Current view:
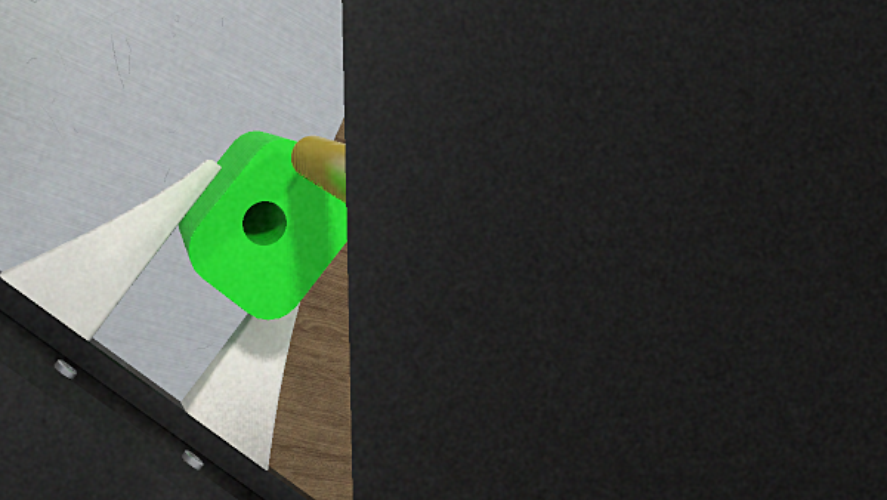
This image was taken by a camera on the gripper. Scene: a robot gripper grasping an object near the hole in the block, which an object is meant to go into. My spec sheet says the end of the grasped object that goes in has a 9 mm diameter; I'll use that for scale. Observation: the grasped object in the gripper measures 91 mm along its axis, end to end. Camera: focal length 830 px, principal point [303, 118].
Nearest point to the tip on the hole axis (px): [273, 231]

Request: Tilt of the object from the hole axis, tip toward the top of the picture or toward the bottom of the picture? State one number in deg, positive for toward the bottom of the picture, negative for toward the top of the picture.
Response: 0
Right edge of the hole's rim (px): [286, 222]
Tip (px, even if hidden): [311, 157]
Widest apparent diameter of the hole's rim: 45 px
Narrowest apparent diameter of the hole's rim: 43 px

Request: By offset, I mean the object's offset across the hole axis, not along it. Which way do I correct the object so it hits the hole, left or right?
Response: left

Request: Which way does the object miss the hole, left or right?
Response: right

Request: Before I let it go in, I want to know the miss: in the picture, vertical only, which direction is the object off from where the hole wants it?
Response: Up

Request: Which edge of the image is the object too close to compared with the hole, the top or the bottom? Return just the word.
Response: top
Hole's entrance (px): [264, 223]

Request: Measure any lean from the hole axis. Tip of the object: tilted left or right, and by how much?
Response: Right by 2°

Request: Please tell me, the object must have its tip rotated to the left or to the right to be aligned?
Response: To the left.
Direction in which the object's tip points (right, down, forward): [-0.16, -0.03, 0.99]
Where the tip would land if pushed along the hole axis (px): [300, 153]
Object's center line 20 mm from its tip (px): [331, 165]
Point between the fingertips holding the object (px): [439, 210]
